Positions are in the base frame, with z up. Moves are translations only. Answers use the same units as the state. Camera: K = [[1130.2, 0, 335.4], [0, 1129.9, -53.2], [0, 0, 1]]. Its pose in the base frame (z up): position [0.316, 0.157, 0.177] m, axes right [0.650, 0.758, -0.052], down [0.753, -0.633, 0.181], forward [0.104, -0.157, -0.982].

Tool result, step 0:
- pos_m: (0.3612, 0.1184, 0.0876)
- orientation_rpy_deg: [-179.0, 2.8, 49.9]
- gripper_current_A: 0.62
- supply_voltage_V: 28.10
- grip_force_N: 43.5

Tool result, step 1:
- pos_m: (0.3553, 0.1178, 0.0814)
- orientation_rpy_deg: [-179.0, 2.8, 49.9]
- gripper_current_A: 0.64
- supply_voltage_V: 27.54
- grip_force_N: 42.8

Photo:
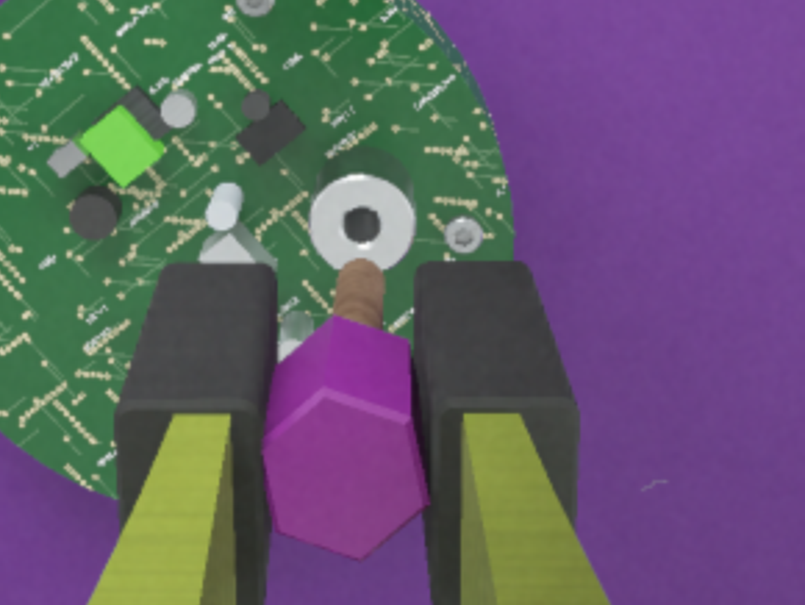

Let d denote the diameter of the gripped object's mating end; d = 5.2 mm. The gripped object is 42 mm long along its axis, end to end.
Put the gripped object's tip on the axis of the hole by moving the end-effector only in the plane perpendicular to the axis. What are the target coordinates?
(0.3611, 0.1117, 0.0814)
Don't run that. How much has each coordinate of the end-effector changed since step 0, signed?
(-0.0059, -0.0006, -0.0062)
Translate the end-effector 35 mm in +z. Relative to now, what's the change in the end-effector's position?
(0.0000, 0.0000, 0.0350)
